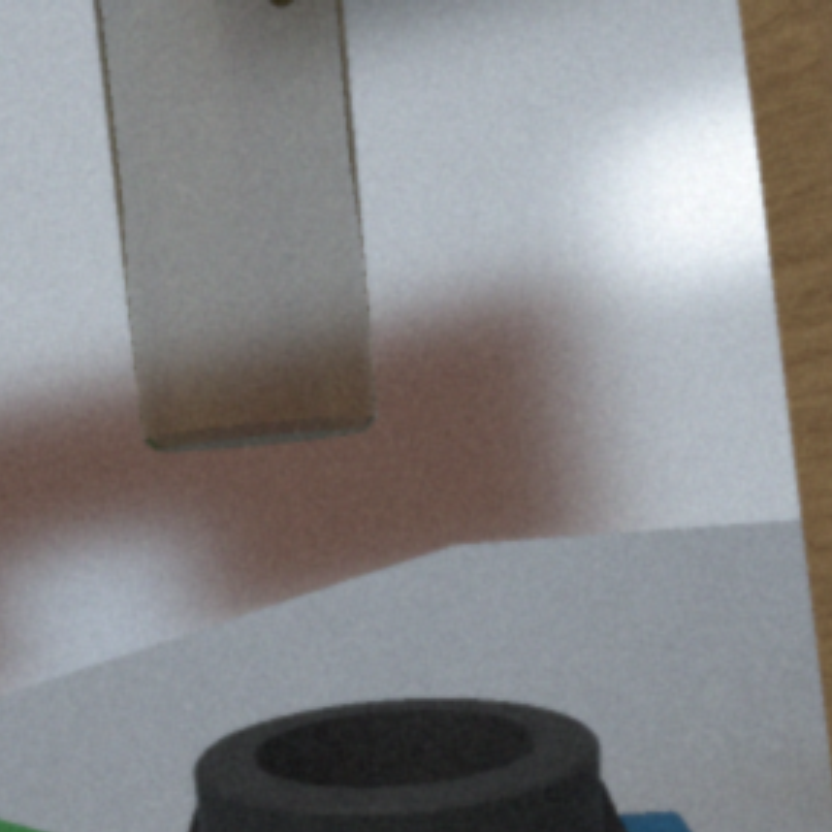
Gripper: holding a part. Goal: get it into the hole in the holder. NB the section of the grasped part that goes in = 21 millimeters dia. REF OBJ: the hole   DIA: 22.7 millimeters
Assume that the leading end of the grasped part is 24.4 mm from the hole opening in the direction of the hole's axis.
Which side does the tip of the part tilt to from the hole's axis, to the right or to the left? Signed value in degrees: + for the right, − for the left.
1

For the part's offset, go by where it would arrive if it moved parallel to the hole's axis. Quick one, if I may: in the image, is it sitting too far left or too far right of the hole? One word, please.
left

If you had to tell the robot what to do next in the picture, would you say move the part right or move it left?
I'd say move it right.

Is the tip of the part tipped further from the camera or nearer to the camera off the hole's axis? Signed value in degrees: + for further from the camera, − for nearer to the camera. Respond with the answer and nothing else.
-4

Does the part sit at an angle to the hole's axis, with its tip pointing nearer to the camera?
Yes

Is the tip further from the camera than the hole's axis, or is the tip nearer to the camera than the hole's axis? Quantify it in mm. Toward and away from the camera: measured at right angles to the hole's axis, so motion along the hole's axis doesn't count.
Further, 16.5 mm

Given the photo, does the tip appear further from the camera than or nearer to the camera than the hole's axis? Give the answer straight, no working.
Further
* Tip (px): (261, 441)
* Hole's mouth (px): (393, 744)
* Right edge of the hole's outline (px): (534, 733)
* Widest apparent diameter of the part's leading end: 211 px
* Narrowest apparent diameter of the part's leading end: 10 px
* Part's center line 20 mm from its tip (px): (238, 206)
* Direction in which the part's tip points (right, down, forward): [0.09, 0.98, 0.16]
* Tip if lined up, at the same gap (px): (371, 435)
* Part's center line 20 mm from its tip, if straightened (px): (239, 203)
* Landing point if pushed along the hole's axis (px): (285, 706)
